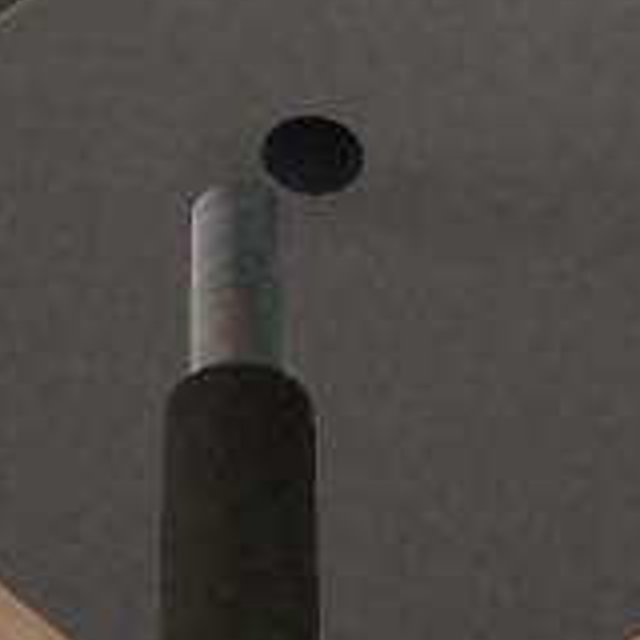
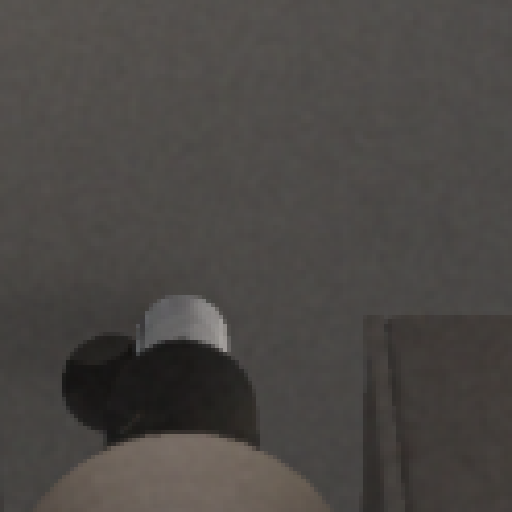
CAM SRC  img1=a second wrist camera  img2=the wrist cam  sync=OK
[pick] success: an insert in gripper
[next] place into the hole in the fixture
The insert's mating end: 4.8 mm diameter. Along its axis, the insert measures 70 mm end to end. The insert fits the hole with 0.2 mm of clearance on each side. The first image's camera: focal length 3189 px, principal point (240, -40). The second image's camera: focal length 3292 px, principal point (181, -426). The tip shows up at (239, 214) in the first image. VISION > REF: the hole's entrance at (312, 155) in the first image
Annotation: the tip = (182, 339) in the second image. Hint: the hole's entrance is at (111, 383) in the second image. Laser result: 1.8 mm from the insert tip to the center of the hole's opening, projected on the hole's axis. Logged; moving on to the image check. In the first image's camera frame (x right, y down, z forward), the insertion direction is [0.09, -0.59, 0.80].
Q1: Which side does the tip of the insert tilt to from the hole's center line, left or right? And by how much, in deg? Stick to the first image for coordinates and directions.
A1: Left, 5.2°
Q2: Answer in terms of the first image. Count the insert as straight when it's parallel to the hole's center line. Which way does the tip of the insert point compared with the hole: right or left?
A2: Left
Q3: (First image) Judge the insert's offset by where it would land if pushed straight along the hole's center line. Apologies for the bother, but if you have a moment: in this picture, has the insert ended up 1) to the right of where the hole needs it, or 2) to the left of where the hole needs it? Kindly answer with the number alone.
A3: 2
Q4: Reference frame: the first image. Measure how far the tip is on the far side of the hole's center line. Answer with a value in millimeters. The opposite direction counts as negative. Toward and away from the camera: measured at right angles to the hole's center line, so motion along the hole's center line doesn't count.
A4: 3.0
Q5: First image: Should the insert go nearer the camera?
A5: Yes
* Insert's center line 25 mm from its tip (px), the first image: (239, 580)
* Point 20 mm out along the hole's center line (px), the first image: (281, 433)
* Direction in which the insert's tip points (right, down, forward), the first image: [0.00, -0.59, 0.80]
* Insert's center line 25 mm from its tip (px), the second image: (182, 473)
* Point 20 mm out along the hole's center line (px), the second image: (141, 492)
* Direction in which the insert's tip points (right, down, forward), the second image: [0.00, -0.01, 1.00]
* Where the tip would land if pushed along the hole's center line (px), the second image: (179, 330)
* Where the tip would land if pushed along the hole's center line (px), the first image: (242, 192)
